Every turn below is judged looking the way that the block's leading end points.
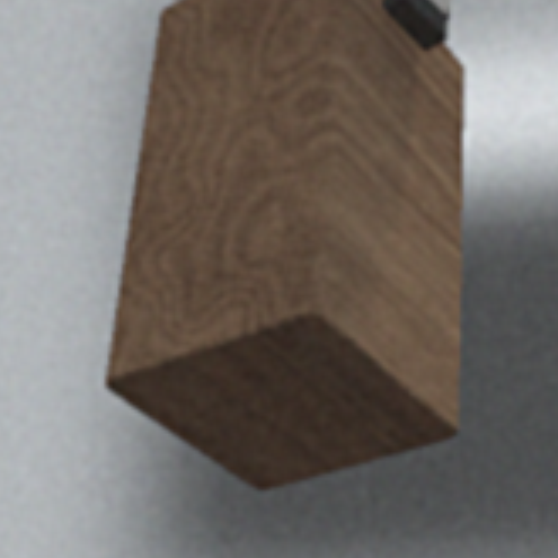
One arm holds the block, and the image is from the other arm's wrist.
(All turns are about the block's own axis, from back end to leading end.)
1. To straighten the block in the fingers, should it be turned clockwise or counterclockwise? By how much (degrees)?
Clockwise, 4.2°
